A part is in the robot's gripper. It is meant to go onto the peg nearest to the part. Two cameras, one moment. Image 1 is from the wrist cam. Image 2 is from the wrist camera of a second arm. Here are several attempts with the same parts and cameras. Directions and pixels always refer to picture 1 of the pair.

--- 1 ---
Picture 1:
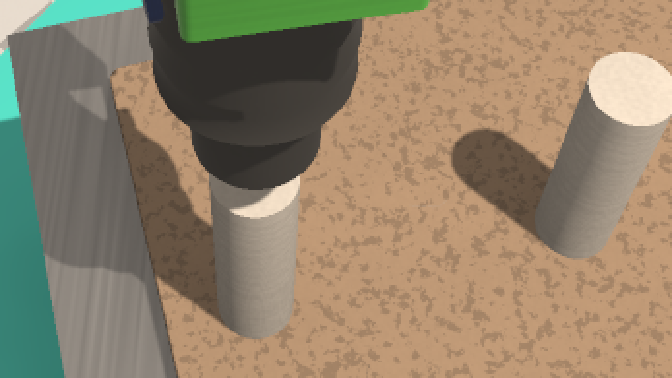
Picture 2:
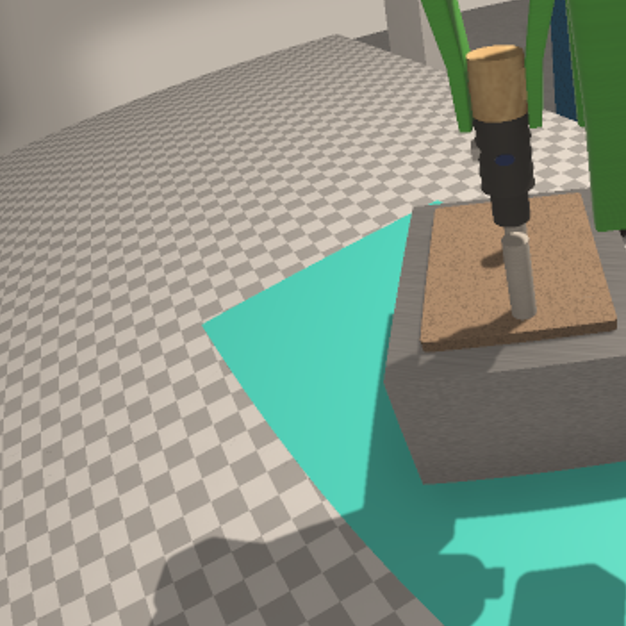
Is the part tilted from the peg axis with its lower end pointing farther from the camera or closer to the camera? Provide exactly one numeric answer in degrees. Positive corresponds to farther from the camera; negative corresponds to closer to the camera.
0

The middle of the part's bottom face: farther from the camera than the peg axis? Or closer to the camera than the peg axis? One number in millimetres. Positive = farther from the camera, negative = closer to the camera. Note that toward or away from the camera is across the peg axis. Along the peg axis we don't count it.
0

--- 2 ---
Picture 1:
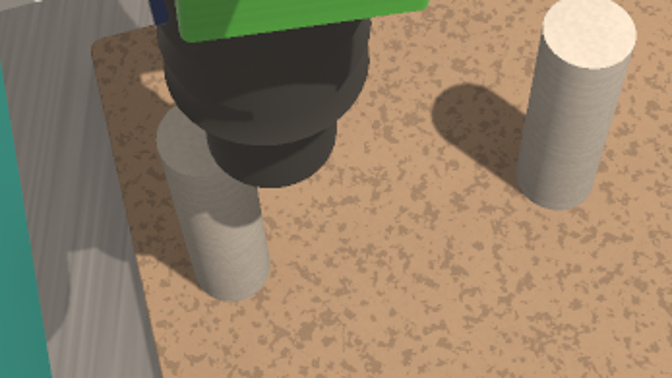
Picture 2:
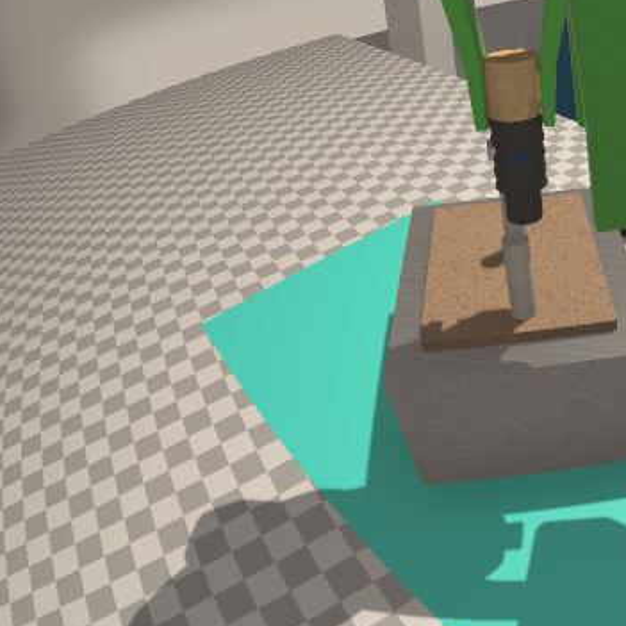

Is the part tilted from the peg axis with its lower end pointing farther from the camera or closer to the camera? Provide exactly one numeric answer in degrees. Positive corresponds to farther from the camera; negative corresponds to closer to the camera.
0

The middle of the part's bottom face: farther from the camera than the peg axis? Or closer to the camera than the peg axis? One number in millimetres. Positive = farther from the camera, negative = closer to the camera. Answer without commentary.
-5
